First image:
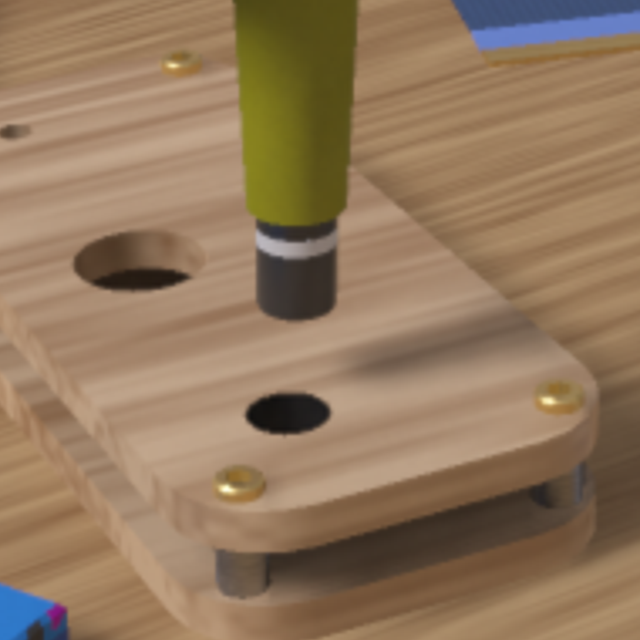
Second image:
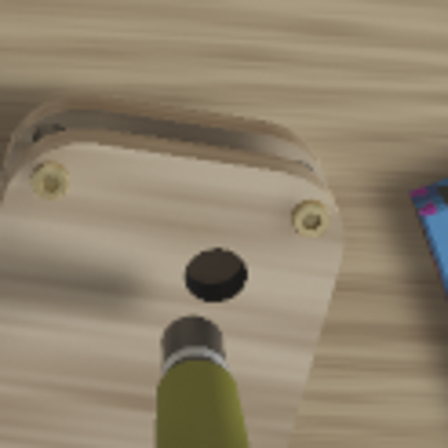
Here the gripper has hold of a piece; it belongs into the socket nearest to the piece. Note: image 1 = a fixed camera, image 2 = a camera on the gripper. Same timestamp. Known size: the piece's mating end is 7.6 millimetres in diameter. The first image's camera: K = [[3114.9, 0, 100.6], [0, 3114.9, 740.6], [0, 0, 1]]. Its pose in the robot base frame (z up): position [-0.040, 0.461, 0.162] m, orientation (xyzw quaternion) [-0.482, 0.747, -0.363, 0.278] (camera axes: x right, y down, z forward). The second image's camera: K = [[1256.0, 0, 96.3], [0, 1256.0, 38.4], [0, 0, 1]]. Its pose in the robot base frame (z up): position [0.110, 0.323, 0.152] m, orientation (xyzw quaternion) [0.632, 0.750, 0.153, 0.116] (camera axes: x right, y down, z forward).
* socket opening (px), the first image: (288, 413)
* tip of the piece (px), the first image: (296, 303)
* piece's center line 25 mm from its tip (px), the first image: (296, 50)
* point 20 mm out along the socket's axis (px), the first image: (281, 220)
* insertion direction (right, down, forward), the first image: [0.07, 0.81, 0.58]
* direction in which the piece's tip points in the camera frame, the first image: [0.04, 0.82, 0.57]
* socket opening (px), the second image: (215, 275)
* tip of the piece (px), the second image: (191, 340)
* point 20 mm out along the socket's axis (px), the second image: (235, 373)
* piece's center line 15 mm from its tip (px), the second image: (199, 421)
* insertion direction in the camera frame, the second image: [-0.02, -0.38, 0.93]
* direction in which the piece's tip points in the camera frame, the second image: [0.01, -0.38, 0.93]
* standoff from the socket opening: 9 mm
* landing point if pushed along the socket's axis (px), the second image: (185, 299)
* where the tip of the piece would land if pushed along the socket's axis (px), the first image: (299, 386)

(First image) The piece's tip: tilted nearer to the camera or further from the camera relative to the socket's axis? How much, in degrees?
nearer, 1°

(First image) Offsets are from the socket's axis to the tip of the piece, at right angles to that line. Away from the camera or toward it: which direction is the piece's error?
Away from the camera.

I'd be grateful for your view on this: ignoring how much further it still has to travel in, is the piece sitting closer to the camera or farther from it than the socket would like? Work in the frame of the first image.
farther

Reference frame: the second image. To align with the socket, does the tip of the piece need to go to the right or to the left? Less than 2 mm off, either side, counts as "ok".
right

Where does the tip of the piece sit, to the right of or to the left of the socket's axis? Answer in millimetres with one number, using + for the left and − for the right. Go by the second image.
4
